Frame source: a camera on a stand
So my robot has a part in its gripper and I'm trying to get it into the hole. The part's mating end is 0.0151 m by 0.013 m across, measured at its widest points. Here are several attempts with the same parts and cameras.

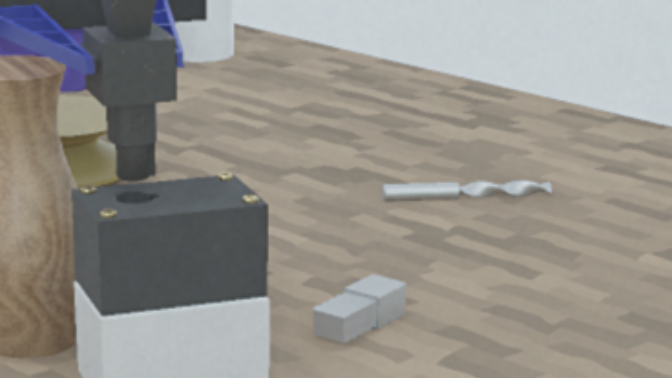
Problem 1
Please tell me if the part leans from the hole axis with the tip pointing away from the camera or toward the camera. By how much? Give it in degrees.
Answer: 0°

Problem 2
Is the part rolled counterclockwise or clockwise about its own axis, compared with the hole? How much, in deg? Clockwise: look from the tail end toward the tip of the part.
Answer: 0°

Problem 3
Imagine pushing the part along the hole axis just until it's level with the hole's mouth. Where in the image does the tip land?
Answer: (133, 197)

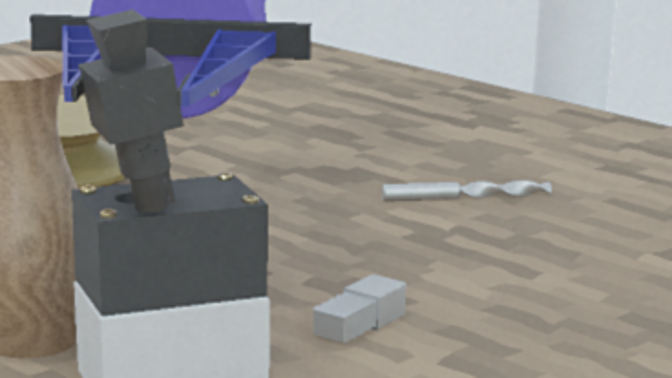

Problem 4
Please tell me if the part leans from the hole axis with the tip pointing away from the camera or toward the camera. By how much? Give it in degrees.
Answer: away, 2°

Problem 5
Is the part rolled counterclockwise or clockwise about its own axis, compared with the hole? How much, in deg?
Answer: 0°

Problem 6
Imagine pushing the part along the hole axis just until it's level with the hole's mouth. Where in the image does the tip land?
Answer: (152, 214)

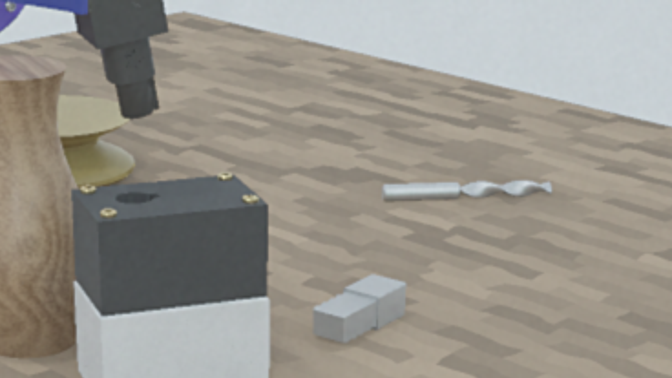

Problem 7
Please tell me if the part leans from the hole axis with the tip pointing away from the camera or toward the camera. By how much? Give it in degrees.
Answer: away, 3°

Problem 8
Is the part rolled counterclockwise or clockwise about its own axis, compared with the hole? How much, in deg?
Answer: counterclockwise, 1°

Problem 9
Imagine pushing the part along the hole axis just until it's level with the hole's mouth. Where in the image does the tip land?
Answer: (139, 189)

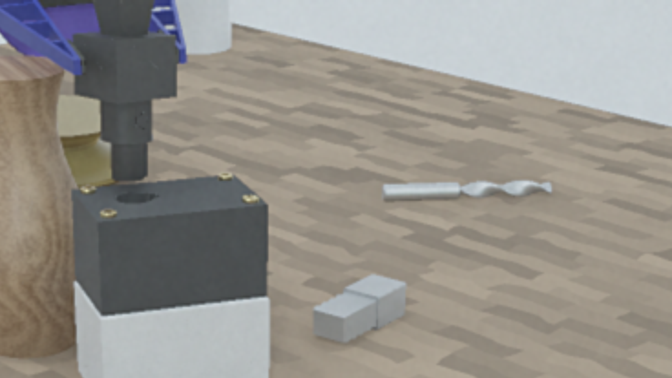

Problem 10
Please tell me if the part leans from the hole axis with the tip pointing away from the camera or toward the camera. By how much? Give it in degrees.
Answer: toward, 6°

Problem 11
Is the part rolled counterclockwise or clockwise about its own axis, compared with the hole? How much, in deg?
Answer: counterclockwise, 21°

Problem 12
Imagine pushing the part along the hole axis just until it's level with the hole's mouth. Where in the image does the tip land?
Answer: (128, 191)

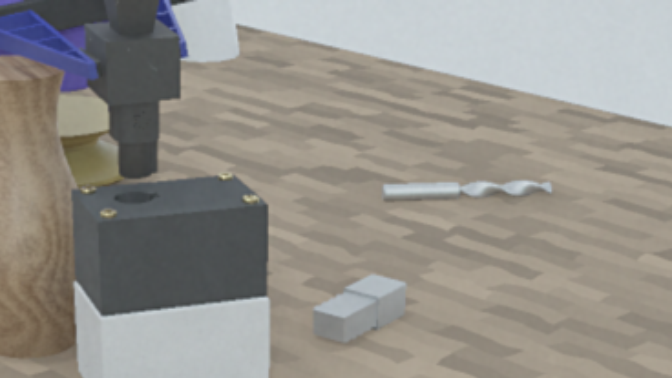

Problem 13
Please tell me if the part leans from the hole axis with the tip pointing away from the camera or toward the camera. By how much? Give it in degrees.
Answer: away, 2°

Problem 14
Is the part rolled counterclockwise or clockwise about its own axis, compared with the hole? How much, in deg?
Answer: counterclockwise, 2°

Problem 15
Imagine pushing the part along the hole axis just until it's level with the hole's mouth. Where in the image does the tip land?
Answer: (136, 199)

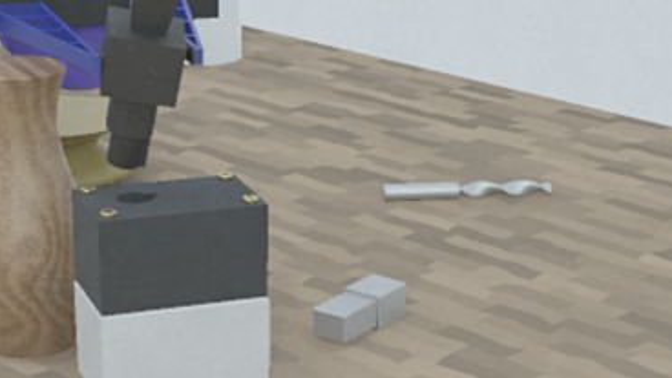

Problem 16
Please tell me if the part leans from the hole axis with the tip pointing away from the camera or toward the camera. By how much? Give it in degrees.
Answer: away, 10°

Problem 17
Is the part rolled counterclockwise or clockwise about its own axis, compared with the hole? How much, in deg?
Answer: clockwise, 13°

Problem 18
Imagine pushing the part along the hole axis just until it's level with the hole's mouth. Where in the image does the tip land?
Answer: (124, 198)

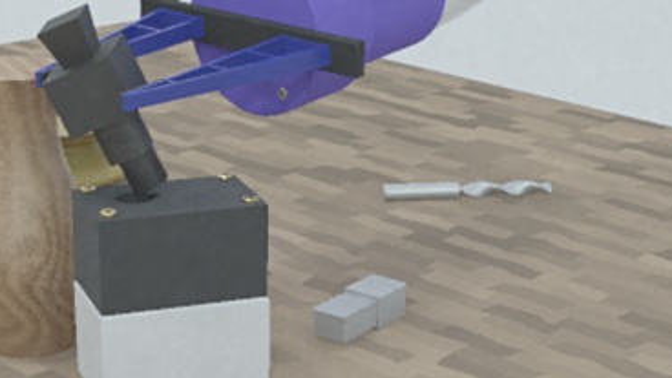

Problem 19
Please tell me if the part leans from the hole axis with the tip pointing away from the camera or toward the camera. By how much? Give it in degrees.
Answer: 0°

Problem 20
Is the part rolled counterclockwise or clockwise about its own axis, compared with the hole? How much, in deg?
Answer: clockwise, 27°

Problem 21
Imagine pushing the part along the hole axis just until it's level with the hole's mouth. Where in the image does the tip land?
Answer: (149, 196)

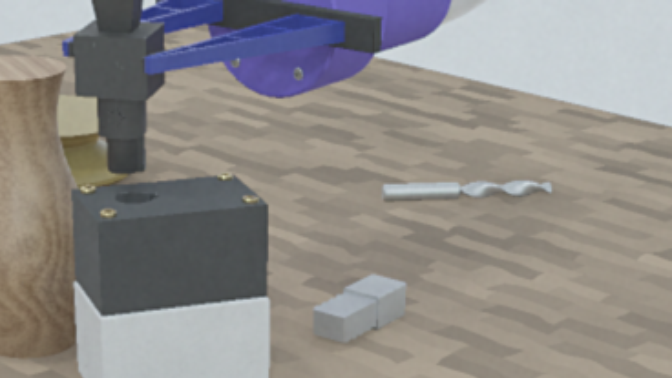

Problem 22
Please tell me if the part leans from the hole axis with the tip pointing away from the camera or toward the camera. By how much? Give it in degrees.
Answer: 0°

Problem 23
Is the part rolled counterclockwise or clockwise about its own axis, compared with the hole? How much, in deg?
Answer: clockwise, 30°

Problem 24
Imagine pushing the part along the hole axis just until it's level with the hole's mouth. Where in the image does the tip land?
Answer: (124, 186)
